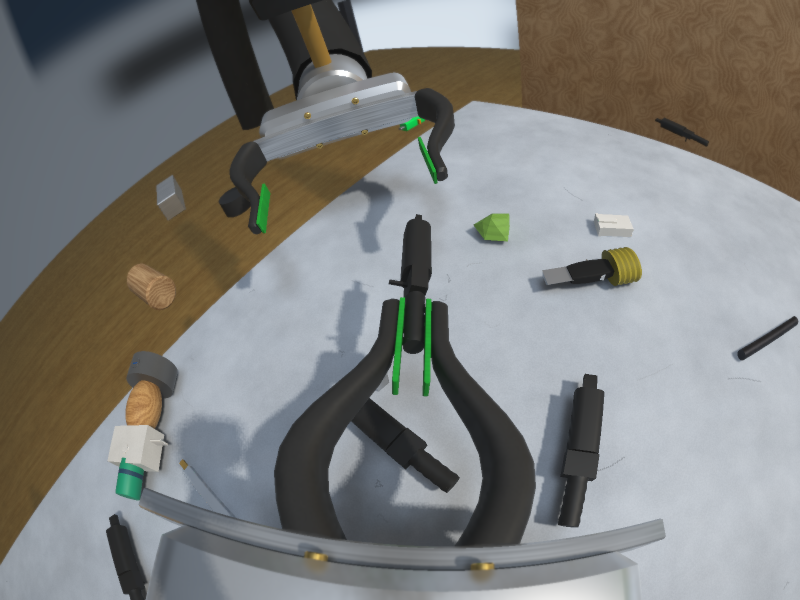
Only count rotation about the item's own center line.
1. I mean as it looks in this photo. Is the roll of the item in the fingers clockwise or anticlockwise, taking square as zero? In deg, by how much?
12° clockwise
